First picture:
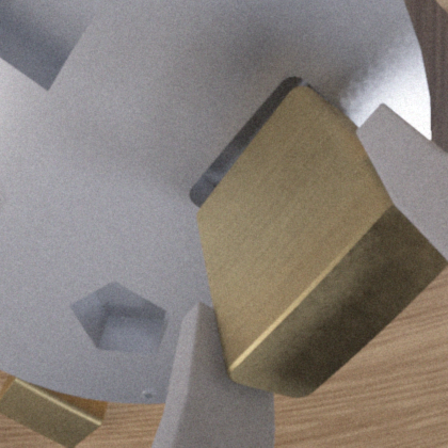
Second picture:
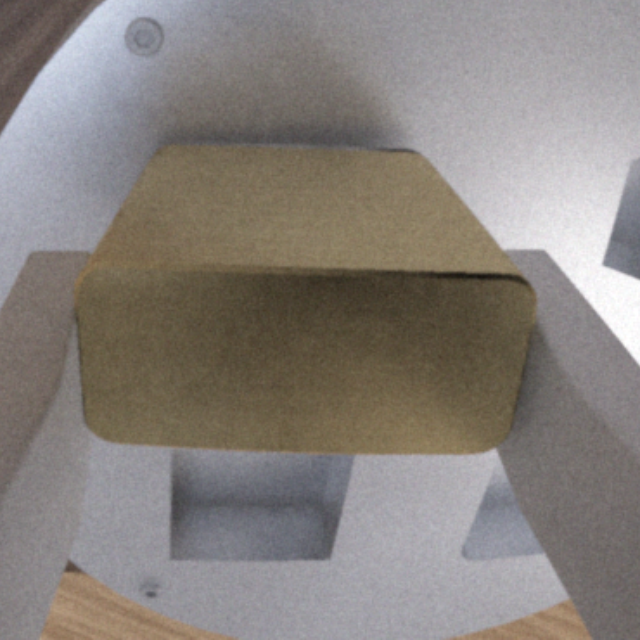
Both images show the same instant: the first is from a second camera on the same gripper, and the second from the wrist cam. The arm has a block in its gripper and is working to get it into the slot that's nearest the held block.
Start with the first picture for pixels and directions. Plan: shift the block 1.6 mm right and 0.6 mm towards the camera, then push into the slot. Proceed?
No. That move goes the wrong way. Tilt the block's rear end 10.8 deg left and 3.4 deg towards the camera, pivoting on its leading end. Shift the block 1.6 mm left and 0.6 mm towards the camera. Then guide it straight in.
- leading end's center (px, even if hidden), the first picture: (273, 171)
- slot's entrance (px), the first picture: (266, 160)
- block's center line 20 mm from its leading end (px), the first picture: (296, 217)
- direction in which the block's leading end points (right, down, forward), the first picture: [-0.19, -0.51, 0.84]
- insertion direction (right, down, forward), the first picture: [0.00, -0.48, 0.87]
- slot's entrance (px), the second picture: (290, 203)
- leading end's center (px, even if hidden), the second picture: (291, 211)
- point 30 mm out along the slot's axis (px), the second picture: (315, 311)
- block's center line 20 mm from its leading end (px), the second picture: (295, 257)
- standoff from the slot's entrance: 5.6 mm
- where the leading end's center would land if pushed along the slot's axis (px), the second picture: (287, 194)
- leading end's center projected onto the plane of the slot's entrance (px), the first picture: (272, 162)
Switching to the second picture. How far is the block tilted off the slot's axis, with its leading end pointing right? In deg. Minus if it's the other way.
2.1
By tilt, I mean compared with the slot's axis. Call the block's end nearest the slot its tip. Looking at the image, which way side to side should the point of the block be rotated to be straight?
Left
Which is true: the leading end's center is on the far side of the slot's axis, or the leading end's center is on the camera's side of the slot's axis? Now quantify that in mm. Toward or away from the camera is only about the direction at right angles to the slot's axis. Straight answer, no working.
1.7 mm to the camera's side
